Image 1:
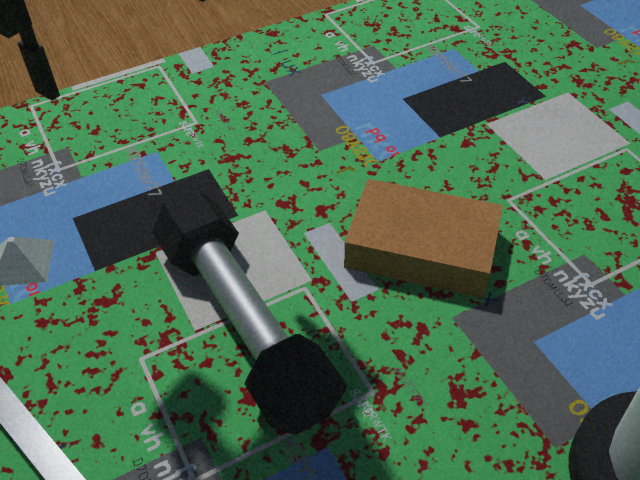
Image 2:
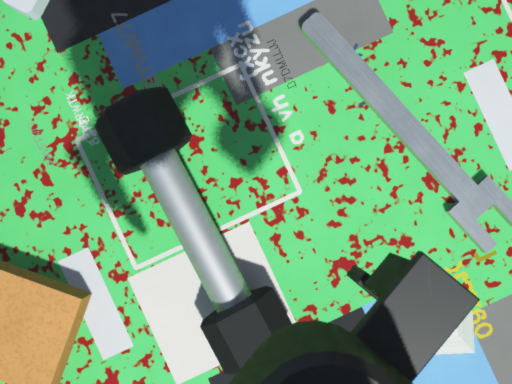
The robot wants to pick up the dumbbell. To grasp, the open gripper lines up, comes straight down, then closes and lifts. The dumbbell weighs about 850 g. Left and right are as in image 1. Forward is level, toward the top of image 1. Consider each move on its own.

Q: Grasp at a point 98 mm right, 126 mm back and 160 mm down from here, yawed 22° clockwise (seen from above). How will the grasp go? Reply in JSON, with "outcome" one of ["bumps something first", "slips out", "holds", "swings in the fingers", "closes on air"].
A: {"outcome": "slips out"}

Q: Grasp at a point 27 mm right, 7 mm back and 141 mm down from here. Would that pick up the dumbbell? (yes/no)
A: no
